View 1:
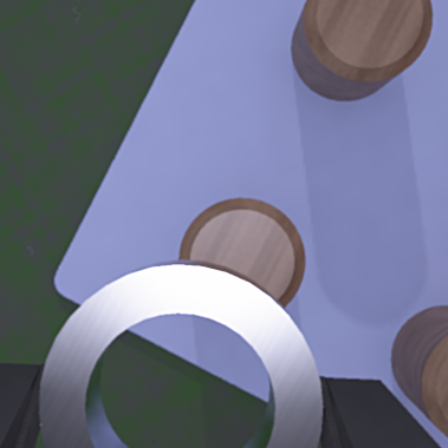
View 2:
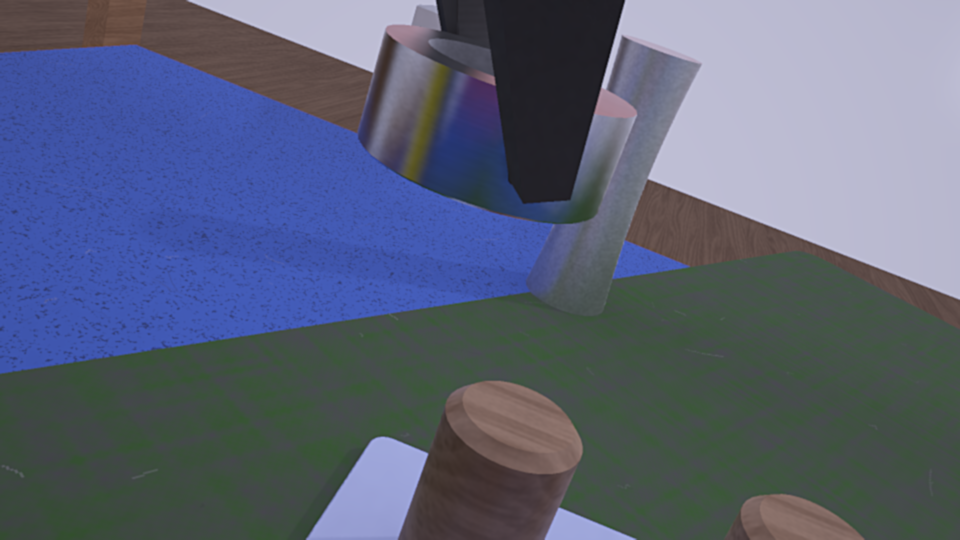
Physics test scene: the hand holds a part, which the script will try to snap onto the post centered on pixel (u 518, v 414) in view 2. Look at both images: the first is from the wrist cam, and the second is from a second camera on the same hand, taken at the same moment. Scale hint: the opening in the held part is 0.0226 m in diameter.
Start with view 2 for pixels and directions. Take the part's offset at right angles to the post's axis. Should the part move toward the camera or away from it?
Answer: toward
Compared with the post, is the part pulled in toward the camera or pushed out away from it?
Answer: Pushed out
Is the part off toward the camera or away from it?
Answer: away
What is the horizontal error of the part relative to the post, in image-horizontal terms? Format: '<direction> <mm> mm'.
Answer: left 16.9 mm
